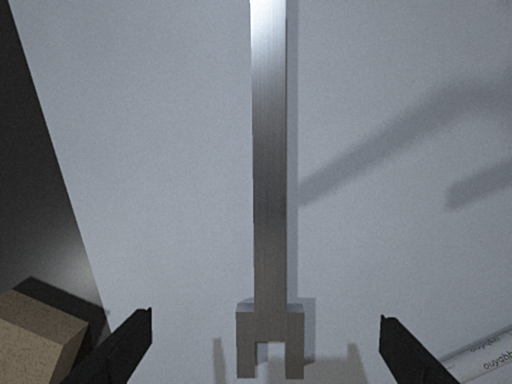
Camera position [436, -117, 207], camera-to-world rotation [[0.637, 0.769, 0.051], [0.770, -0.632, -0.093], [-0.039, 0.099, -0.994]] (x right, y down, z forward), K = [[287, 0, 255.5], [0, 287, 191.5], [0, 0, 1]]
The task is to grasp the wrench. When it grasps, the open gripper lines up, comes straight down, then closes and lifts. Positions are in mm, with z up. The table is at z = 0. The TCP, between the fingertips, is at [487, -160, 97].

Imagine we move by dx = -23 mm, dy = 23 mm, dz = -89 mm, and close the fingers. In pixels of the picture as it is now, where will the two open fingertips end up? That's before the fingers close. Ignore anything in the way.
[204, 210] and [335, 213]

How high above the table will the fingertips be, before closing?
8 mm

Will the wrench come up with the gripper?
Yes.

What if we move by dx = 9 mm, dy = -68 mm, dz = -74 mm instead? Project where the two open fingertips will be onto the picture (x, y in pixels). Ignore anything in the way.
[130, 332] and [263, 337]

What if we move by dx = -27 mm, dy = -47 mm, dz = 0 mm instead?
[28, 343] and [246, 352]

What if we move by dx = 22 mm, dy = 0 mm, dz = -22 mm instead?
[199, 332] and [389, 339]

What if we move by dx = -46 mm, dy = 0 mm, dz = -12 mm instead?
[95, 232] and [302, 237]

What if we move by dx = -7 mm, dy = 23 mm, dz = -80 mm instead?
[216, 231] and [353, 234]

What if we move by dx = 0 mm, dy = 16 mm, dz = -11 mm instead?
[189, 289] and [399, 295]
